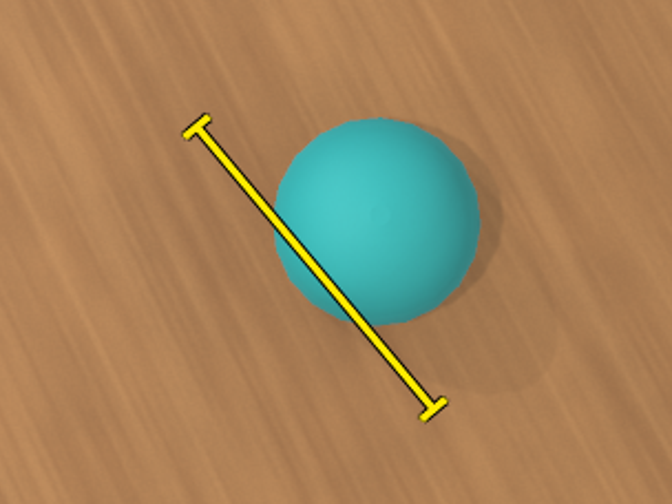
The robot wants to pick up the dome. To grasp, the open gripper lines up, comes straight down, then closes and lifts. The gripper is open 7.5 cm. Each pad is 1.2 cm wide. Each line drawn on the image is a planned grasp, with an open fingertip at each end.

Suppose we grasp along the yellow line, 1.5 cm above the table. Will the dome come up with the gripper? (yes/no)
no
